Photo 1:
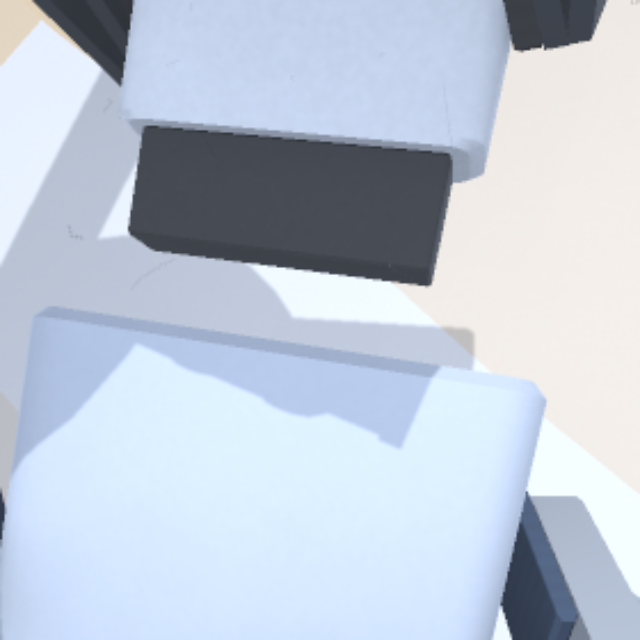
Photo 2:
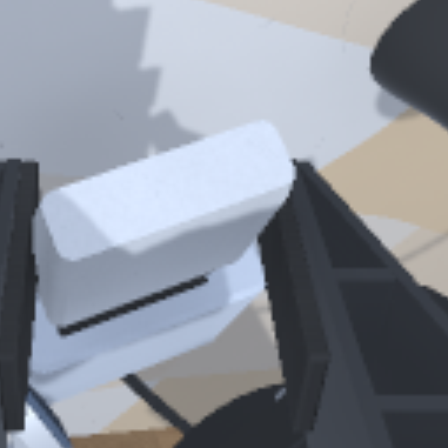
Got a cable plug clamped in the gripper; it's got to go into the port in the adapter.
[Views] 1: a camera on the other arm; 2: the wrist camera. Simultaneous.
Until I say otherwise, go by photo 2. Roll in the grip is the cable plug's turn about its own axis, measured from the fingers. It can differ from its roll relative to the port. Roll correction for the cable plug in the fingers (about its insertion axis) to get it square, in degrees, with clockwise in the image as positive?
22°
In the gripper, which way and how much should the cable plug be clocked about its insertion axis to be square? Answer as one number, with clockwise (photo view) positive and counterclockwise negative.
22°
